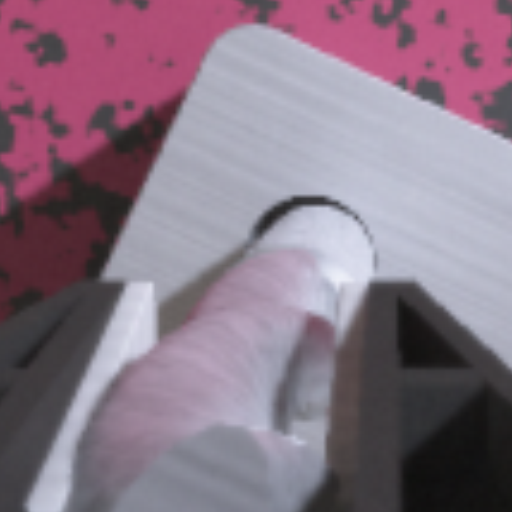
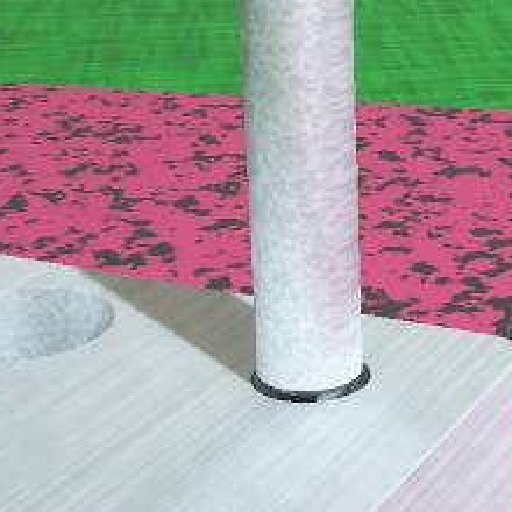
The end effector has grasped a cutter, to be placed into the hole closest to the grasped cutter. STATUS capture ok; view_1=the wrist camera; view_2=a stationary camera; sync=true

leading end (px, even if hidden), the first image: (317,261)
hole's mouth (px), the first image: (309,260)
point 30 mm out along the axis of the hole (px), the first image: (291,294)
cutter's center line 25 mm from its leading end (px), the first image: (304,288)
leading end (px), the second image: (310,378)
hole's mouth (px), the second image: (311,376)
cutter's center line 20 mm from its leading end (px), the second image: (304,226)
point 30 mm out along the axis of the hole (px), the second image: (302,146)
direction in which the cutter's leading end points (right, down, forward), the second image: [0.00, 0.95, 0.31]
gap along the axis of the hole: 0.1 mm
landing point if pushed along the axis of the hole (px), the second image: (310,379)
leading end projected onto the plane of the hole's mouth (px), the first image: (317,260)
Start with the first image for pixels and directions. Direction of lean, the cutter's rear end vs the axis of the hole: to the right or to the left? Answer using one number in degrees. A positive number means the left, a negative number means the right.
0
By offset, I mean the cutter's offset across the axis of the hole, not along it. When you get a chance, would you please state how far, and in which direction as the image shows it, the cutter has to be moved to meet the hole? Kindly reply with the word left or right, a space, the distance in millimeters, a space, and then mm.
left 0.9 mm
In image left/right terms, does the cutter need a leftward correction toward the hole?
Yes
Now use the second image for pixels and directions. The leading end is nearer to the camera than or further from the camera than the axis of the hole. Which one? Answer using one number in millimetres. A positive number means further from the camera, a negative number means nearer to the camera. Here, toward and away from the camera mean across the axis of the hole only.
-0.9
